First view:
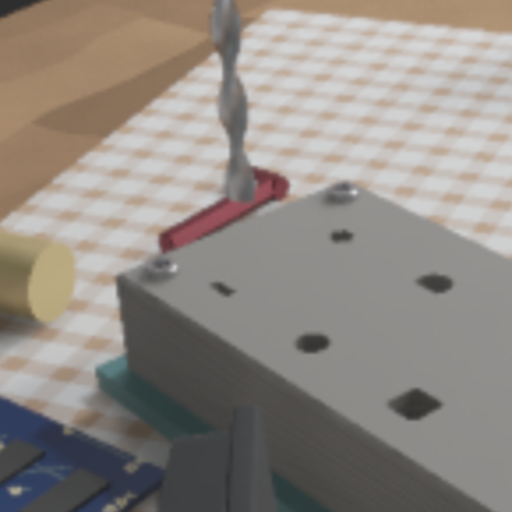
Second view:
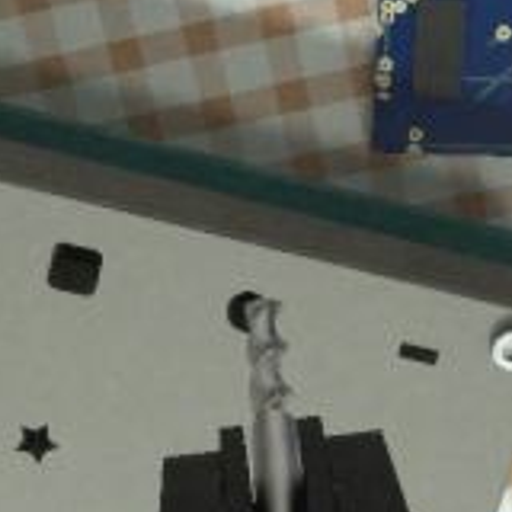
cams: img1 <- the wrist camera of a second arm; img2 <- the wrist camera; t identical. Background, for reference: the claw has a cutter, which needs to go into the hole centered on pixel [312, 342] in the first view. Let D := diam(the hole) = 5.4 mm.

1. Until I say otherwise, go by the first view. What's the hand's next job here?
Tilt the cutter's back end 4° to the near side, pivoting on its leading end. Move the cutter 8.3 mm right and 6.0 mm to the far side. Then push it straight in.

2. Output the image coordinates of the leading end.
(240, 199)

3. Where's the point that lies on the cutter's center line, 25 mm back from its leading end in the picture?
(225, 17)

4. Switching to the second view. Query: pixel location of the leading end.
(264, 307)

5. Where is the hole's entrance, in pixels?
(247, 312)

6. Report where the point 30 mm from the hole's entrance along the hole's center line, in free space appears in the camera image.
(241, 403)

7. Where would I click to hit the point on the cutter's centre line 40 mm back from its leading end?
(279, 492)

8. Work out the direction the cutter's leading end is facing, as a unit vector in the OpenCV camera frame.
[-0.02, -0.39, 0.92]

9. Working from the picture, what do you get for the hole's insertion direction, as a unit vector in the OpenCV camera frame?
[0.02, -0.34, 0.94]

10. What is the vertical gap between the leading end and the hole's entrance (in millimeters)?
27.3 mm

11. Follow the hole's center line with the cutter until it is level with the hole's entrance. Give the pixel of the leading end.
(267, 235)

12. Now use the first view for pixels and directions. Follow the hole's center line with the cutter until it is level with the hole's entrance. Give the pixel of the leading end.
(256, 369)

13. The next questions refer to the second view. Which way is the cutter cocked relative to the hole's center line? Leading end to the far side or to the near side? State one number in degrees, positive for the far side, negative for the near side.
-3

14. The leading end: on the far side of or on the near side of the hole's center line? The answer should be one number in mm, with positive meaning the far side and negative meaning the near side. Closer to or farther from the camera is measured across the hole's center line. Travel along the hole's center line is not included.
-10.1

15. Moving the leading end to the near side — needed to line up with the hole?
no

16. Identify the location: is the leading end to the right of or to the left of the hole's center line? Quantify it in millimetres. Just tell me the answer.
right, 1.9 mm

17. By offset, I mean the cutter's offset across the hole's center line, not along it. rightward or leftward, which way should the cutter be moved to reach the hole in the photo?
leftward
